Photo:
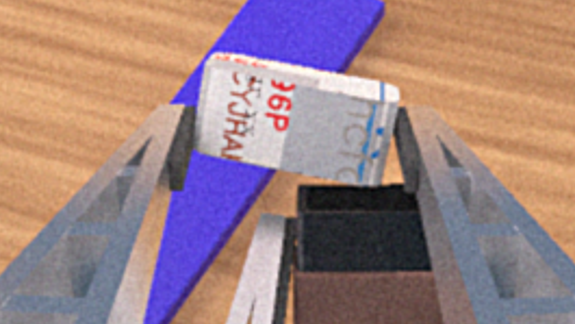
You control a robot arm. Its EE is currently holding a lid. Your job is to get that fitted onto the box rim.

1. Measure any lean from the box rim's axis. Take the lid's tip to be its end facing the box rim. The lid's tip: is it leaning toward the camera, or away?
toward
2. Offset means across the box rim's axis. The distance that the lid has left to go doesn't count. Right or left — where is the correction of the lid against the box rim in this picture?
Right
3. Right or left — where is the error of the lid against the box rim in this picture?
Left
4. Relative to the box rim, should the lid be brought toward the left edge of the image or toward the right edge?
It should be brought toward the right edge.
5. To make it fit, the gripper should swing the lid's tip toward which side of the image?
Right
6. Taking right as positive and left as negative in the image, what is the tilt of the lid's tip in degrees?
-10°
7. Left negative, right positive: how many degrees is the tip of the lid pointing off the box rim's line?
-10°
